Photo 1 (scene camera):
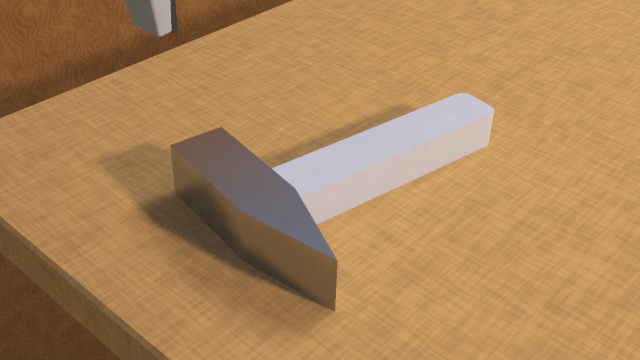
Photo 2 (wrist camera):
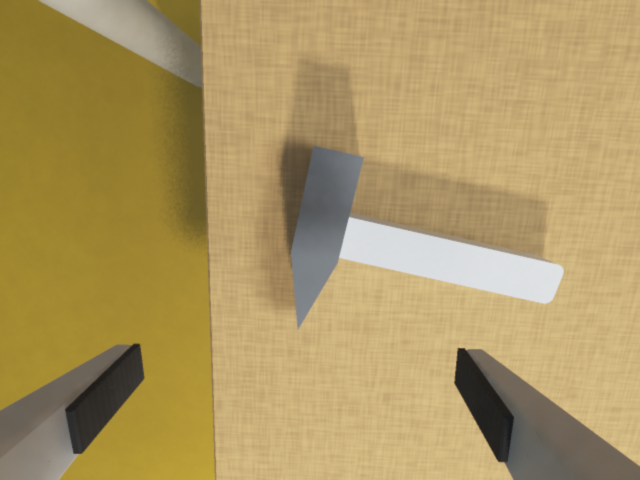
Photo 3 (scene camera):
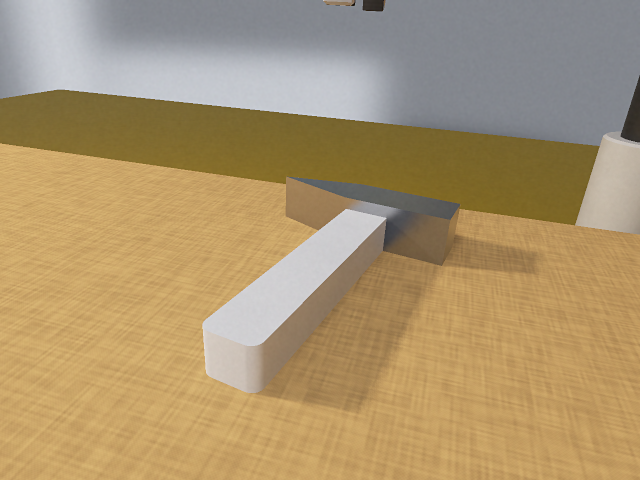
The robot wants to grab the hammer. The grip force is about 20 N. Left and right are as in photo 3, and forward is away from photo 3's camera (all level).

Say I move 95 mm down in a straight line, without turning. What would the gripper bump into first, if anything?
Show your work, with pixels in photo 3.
Path of the gripper's tip: (359, 8) to (347, 169)
Height above the table: 138 mm to 44 mm
Nothing is in the way.
Answer: Nothing
